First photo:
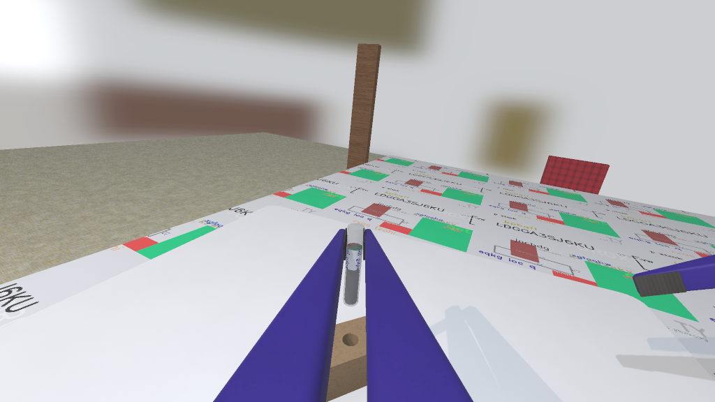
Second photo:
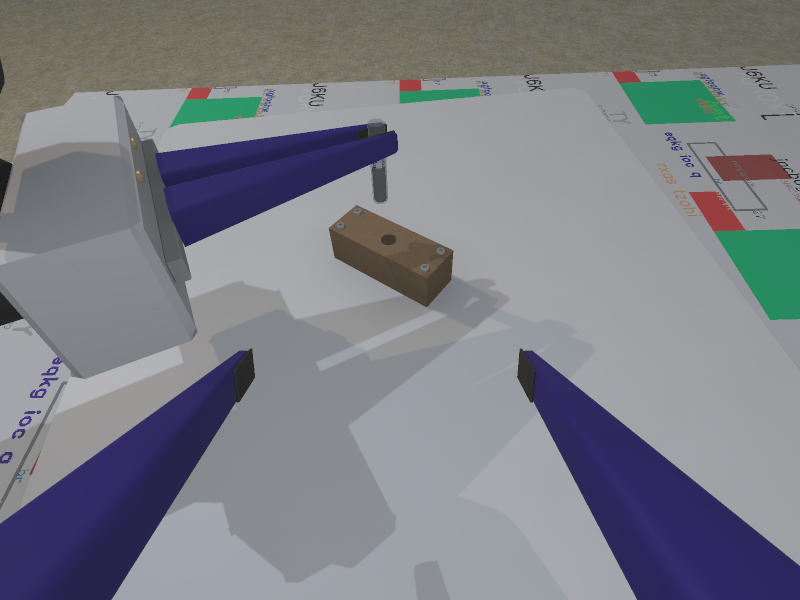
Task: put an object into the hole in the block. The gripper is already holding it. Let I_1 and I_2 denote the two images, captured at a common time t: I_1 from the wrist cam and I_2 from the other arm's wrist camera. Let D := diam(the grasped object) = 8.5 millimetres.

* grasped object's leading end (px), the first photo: (350, 302)
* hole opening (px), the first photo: (350, 339)
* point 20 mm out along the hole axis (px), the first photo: (353, 313)
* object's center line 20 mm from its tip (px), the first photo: (352, 271)
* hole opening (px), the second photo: (388, 239)
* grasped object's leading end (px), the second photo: (380, 200)
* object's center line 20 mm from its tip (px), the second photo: (378, 169)
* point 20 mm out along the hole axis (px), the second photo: (387, 214)
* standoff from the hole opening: 29.4 mm
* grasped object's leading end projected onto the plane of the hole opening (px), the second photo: (383, 238)
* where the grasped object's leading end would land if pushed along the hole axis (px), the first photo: (346, 342)
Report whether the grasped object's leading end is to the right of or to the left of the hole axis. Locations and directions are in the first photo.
left
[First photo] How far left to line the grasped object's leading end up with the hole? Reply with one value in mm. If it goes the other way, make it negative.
-2.4
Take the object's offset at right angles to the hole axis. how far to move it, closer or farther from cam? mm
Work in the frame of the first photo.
farther, 2.3 mm
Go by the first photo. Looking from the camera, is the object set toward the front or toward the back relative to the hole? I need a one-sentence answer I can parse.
It is set toward the front.
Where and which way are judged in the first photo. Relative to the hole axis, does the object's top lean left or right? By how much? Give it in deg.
left, 2°
